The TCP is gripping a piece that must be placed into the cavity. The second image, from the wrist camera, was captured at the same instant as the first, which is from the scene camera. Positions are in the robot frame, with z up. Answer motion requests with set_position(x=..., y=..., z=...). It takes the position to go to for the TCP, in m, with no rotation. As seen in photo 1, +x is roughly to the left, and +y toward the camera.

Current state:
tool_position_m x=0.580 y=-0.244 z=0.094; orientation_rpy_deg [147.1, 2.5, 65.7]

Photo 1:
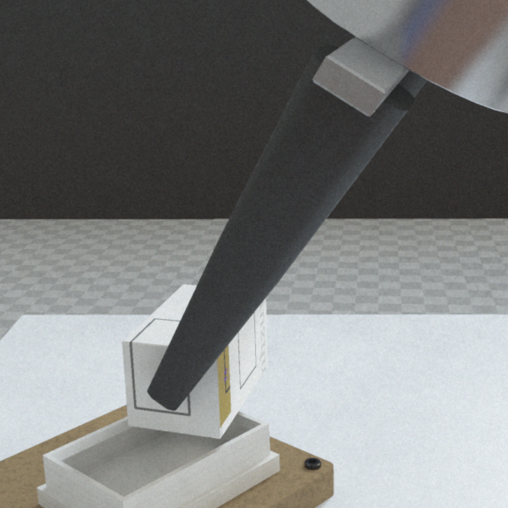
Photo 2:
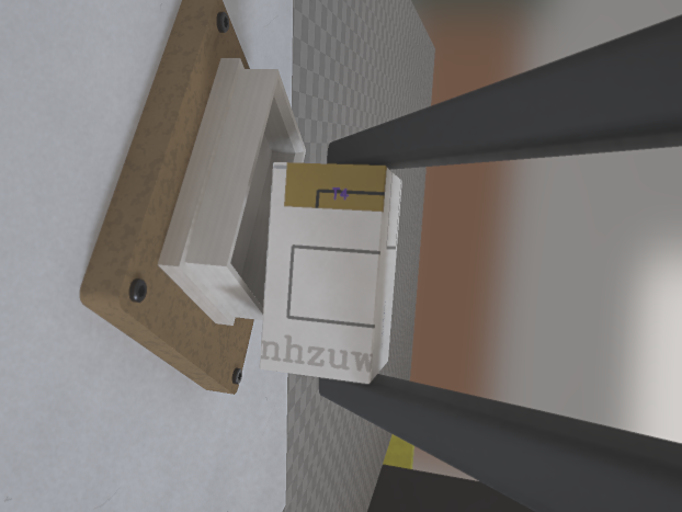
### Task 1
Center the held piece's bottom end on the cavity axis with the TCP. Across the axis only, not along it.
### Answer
set_position(x=0.595, y=-0.232, z=0.094)
